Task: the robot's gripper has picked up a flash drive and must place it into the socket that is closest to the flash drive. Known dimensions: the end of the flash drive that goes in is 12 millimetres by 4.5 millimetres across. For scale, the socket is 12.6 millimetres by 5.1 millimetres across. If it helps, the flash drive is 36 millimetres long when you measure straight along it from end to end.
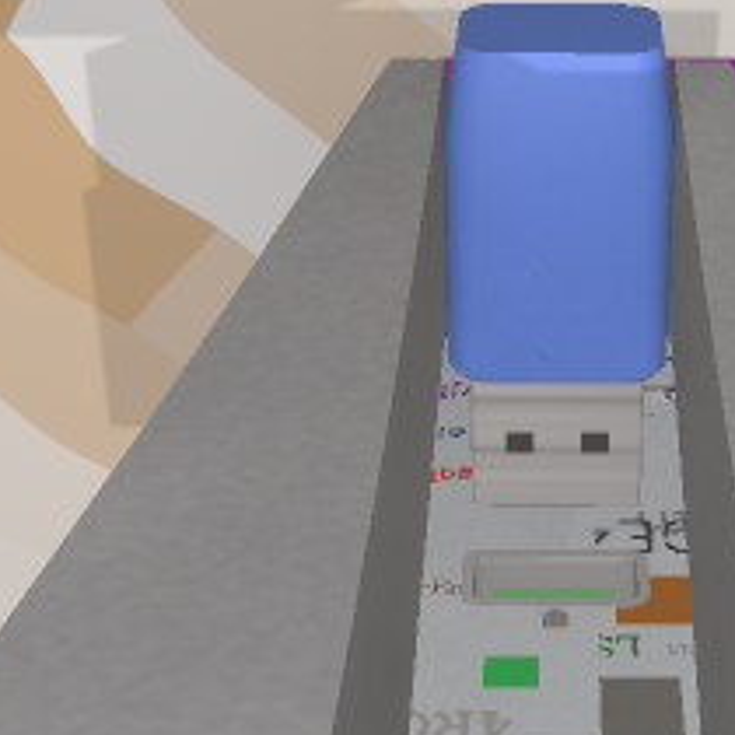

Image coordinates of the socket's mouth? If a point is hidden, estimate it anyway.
[555, 577]

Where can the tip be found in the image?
[556, 490]

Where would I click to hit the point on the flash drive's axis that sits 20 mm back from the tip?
[558, 248]

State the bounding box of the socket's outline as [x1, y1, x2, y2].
[472, 556, 638, 598]

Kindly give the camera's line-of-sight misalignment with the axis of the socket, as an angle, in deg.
52°

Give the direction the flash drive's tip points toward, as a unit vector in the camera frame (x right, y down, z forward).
[0.00, 0.88, 0.47]

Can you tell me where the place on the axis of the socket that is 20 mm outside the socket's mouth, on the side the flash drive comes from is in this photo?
[557, 356]

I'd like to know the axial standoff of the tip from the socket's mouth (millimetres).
11 mm

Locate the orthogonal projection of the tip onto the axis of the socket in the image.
[556, 454]

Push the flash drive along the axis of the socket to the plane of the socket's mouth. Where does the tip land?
[555, 615]

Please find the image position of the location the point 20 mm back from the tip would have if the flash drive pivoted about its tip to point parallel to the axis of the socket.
[558, 248]

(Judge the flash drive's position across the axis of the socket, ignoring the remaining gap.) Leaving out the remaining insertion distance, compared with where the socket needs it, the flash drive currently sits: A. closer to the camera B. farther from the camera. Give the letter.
A

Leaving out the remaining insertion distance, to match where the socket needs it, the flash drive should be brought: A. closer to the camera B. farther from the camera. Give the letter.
B
